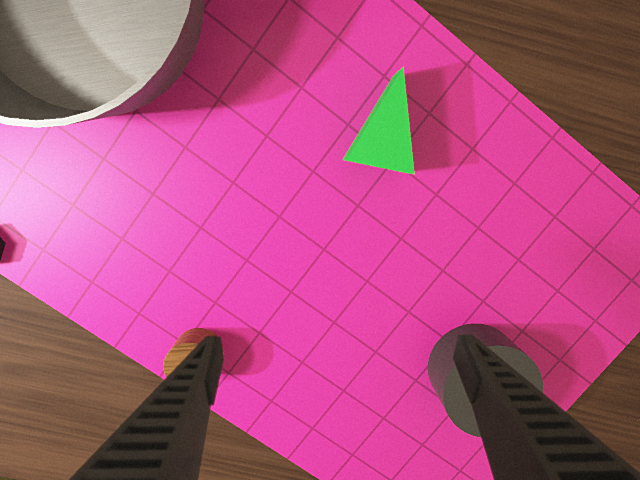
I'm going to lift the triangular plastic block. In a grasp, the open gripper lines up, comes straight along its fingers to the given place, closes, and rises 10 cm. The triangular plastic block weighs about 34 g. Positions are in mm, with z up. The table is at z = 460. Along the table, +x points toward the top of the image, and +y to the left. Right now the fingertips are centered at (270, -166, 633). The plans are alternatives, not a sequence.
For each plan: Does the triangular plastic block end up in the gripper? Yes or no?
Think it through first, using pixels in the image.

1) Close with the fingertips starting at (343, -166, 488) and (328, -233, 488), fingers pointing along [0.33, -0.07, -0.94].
Open fingertips: (321, 125) and (433, 151)
Their height above the table: 28 mm
Way in: clear.
The fingers overlap it by 5 mm from their tips.
Width at the pads: 33 mm
Once gripped, the pads press on it about 20° from head-on.
Weight: about 34 g
Center of mass: (383, 135)
The pads can hold that.
Answer: Yes

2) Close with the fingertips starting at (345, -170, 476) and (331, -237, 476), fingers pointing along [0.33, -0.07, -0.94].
Open fingertips: (326, 122) and (434, 147)
Their height above the table: 16 mm
Way in: clear.
The fingers overlap it by 18 mm from their tips.
Width at the pads: 34 mm
Once gripped, the pads press on it about 20° from head-on.
Weight: about 34 g
Center of mass: (383, 135)
The pads can hold that.
Answer: Yes
